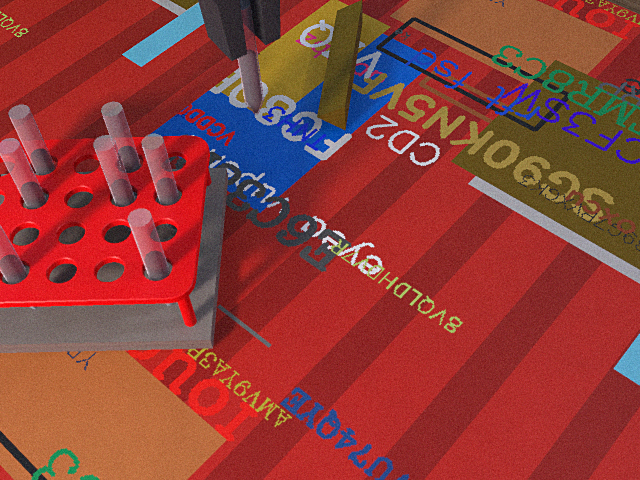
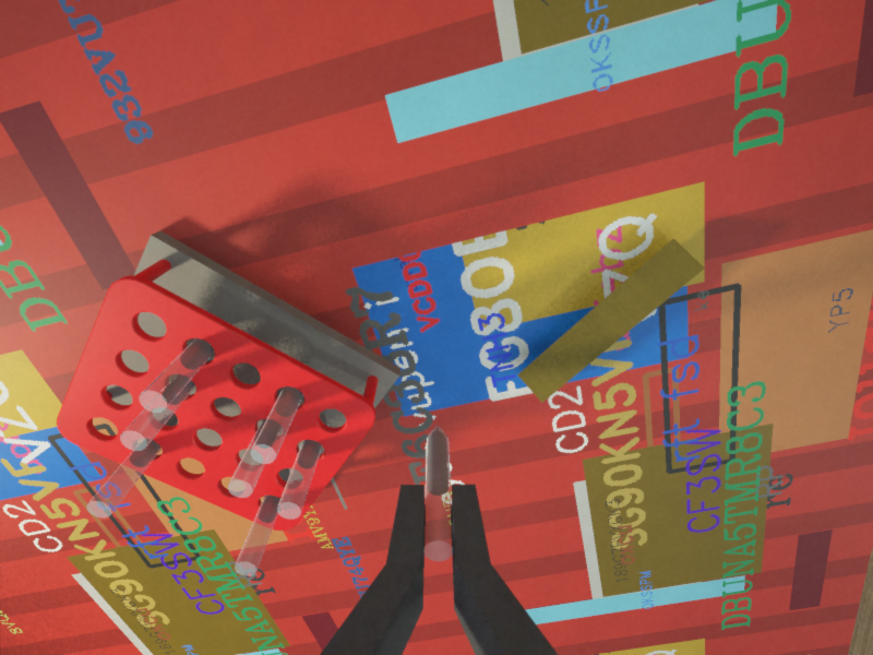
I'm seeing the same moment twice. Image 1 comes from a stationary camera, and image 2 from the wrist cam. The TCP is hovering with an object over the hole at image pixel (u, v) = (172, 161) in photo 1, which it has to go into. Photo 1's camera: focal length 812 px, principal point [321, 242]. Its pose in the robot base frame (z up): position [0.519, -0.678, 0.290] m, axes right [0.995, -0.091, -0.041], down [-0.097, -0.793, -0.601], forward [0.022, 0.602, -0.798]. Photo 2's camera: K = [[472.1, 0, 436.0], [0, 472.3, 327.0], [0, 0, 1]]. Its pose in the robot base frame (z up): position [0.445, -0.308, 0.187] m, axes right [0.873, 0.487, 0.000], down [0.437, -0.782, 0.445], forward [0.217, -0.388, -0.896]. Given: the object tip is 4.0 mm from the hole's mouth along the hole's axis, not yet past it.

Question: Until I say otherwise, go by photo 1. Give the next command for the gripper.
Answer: Shift the object 39.9 mm left and 15.5 mm towards the camera. Then slide it straight in.
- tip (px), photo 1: [256, 112]
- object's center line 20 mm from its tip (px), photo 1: [250, 78]
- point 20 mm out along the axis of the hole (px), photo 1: [163, 128]
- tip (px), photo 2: [437, 427]
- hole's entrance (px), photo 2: [331, 421]
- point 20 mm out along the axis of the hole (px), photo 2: [320, 454]
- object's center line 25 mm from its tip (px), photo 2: [437, 472]
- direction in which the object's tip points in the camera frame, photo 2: [0.00, -0.42, 0.91]
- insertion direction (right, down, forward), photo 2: [0.00, -0.44, 0.90]
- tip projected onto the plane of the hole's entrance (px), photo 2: [437, 421]
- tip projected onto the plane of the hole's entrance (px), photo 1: [257, 119]
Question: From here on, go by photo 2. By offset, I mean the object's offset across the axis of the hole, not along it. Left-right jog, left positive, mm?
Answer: 42.2 mm
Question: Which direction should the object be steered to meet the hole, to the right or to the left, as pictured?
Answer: It should be steered to the left.
